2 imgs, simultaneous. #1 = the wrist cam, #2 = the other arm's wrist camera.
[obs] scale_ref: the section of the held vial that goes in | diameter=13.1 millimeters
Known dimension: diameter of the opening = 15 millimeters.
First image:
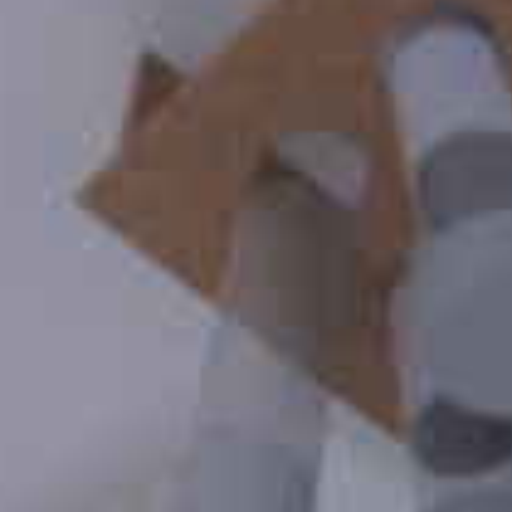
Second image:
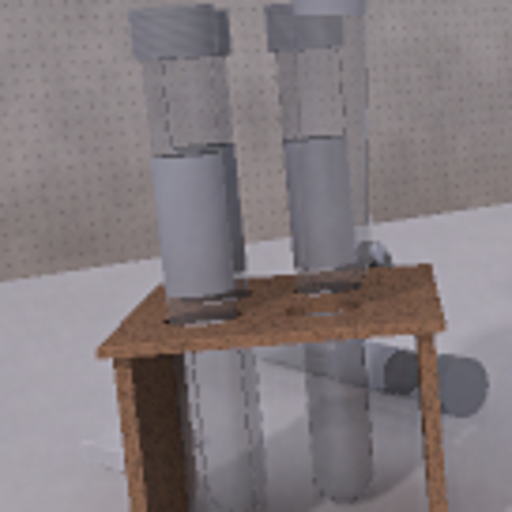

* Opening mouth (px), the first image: (310, 183)
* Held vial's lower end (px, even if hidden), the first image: (294, 211)
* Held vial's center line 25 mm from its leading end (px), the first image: (275, 325)
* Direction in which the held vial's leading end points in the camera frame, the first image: [0.19, -0.32, 0.93]
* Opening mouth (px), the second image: (323, 308)
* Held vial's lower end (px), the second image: (336, 290)
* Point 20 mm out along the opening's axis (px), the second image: (314, 205)
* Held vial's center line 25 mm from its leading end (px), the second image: (333, 160)
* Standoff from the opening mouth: 0.33 cm
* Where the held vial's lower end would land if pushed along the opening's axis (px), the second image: (338, 307)
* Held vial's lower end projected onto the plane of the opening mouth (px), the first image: (294, 197)
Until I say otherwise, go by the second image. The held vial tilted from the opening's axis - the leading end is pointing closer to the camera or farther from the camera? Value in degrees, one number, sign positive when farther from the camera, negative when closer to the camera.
+5
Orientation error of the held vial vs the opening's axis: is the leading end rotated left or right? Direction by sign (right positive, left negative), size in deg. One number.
-3
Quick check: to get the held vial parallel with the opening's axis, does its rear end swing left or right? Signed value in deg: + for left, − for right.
+3
